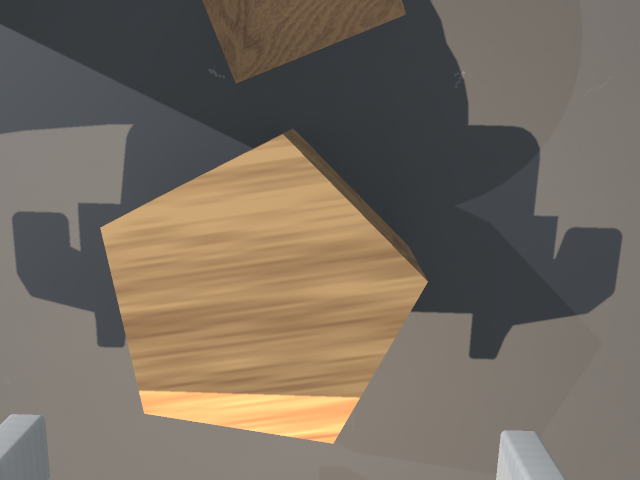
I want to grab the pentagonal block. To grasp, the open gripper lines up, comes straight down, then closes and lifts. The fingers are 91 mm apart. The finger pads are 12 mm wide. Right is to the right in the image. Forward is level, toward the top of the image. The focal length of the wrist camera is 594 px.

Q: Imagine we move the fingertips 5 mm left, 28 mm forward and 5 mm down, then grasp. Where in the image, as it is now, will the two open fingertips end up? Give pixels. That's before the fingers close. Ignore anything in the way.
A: [19, 306] and [474, 320]

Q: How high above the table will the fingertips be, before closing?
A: 37 mm

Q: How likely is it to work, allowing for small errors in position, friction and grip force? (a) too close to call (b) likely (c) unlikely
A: c

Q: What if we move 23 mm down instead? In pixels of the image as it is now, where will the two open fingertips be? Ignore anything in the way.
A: [92, 394] and [471, 406]

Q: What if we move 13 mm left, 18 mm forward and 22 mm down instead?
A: [27, 326] and [418, 338]

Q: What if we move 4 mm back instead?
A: [50, 462] and [495, 477]

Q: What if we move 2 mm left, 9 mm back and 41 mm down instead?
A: [114, 392] and [446, 403]

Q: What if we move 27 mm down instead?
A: [99, 385] and [467, 397]
